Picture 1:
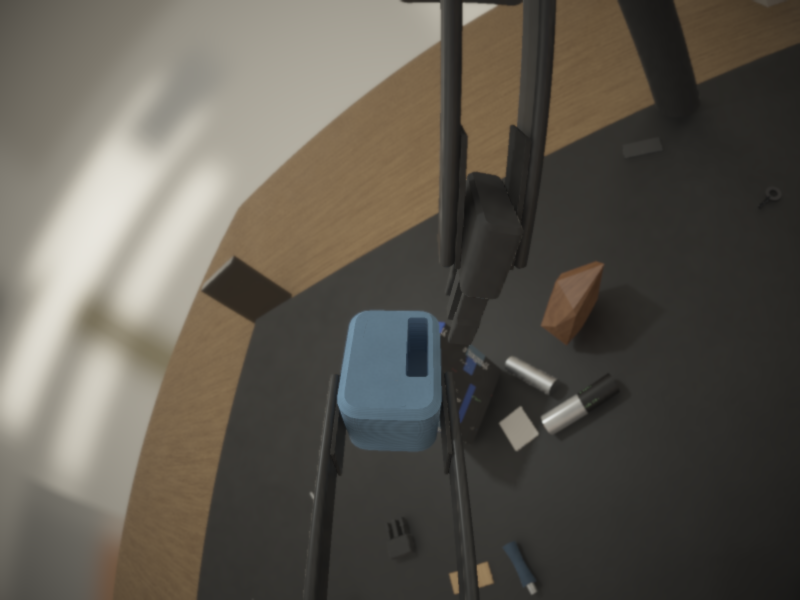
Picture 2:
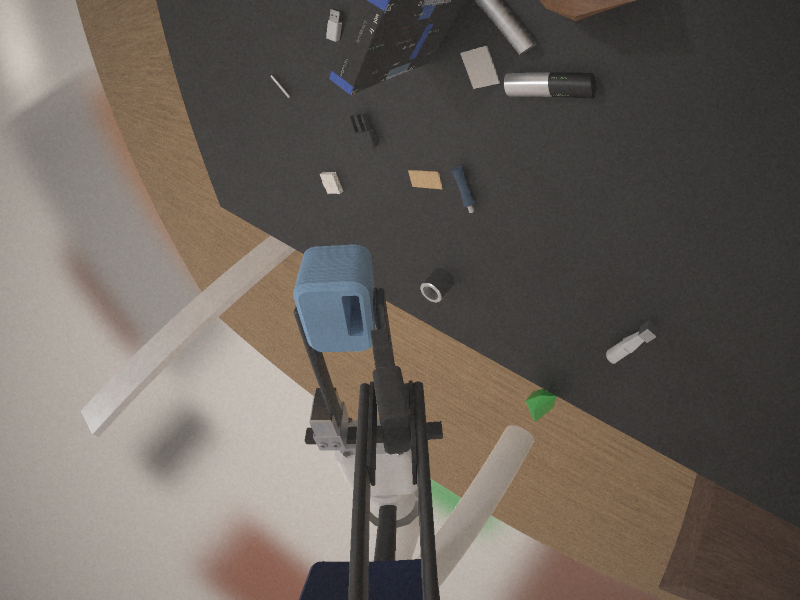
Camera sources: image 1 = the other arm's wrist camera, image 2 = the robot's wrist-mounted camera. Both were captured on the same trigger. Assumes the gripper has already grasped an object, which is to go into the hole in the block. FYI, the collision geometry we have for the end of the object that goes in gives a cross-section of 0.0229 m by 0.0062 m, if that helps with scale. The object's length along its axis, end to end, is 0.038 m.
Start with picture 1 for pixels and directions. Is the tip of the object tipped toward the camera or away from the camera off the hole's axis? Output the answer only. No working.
toward
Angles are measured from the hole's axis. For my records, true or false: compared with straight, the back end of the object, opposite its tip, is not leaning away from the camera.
False
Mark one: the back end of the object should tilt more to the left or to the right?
left
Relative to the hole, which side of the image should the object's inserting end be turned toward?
Right
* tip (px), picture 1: [457, 316]
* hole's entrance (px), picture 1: [417, 345]
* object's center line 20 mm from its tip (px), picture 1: [475, 259]
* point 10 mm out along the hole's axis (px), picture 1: [417, 324]
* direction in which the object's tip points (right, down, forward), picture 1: [-0.12, 0.72, 0.69]
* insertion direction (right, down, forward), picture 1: [0.03, 0.70, 0.71]
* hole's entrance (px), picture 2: [353, 317]
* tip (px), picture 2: [380, 348]
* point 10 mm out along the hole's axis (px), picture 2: [351, 335]
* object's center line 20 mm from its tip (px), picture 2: [388, 391]
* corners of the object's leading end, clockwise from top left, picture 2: [370, 330], [387, 328], [390, 363], [374, 365]
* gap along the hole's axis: 15 mm
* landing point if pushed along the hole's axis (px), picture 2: [381, 318]
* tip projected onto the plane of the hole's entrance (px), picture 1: [453, 349]
